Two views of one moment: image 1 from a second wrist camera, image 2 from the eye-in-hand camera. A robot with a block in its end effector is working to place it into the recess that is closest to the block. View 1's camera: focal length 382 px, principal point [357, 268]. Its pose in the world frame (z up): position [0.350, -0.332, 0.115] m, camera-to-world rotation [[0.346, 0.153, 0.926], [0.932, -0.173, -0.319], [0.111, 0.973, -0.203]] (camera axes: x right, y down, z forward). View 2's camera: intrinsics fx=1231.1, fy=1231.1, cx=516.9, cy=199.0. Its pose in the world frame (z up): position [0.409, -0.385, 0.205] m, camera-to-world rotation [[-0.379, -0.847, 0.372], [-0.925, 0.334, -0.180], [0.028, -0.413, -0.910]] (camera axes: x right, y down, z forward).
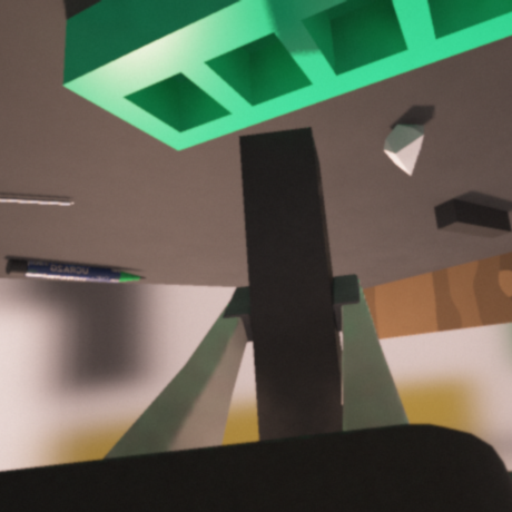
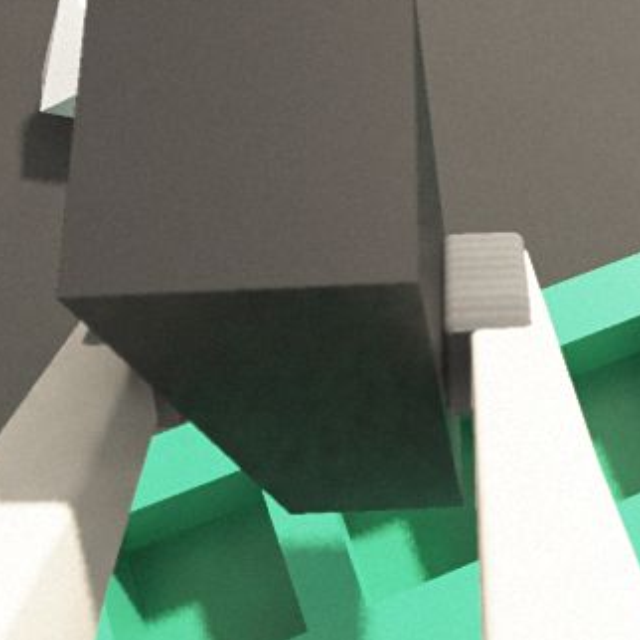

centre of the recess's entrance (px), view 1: [261, 74]
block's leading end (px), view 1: [282, 150]
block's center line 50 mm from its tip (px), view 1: [297, 304]
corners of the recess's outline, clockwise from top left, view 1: [203, 62], [273, 31], [313, 84], [252, 106]
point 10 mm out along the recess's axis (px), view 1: [263, 101]
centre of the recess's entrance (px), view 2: [420, 489]
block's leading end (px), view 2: [376, 425]
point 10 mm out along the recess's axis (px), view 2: [416, 475]
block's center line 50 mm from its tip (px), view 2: [323, 305]
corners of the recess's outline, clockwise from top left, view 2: [310, 442], [468, 380], [532, 538], [367, 606]
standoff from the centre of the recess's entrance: 26.2 mm
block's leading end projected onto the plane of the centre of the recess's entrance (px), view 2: [389, 469]
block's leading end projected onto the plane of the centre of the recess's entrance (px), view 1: [277, 79]

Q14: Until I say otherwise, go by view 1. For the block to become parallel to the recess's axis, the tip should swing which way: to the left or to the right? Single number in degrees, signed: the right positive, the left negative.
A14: 1

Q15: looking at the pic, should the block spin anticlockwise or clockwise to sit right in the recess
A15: anticlockwise

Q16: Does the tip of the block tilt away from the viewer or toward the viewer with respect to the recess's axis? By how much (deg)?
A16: away, 2 deg

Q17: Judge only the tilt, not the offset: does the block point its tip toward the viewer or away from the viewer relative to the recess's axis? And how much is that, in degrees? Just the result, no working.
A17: away, 2 deg

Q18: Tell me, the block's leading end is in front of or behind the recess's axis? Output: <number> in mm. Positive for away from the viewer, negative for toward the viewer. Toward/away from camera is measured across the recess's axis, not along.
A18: 2.3

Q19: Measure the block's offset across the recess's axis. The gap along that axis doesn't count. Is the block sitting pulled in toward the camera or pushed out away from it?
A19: Pushed out away from the camera, 2.3 mm.

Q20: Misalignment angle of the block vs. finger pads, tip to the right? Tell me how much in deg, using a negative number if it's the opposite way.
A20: -1
